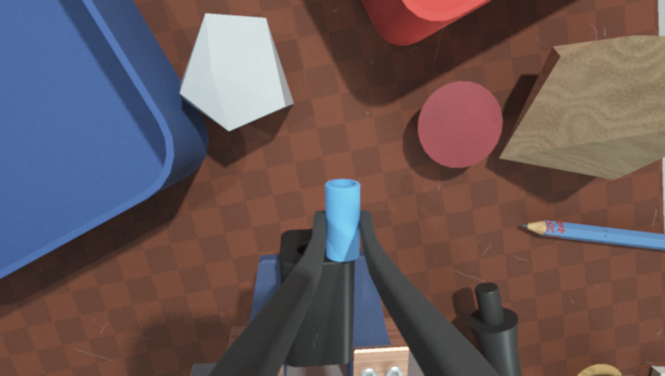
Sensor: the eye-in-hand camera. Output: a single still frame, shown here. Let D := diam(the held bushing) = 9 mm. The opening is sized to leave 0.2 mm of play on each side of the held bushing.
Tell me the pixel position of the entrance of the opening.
[314, 248]
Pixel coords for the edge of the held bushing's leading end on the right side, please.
[359, 253]
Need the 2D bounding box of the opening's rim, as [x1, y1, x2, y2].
[297, 240, 331, 255]
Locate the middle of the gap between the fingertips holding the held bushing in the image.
[342, 215]
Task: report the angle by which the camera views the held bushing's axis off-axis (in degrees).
64°
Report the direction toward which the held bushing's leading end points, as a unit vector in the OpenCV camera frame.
[0.01, 0.95, 0.31]
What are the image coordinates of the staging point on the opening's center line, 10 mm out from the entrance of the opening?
[314, 215]
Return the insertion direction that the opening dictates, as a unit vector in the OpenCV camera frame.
[0.00, 0.95, 0.33]
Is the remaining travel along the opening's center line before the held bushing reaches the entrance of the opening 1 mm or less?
yes
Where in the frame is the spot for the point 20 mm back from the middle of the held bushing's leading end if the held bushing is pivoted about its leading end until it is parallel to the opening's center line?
[343, 183]
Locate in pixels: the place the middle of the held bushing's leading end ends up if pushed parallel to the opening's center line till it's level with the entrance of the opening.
[342, 256]
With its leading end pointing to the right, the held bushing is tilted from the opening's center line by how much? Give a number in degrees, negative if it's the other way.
0
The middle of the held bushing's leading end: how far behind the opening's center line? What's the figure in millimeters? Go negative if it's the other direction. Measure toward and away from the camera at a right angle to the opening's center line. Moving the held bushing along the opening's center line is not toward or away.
-5.0
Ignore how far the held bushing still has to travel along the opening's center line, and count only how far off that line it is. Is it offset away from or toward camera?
Toward
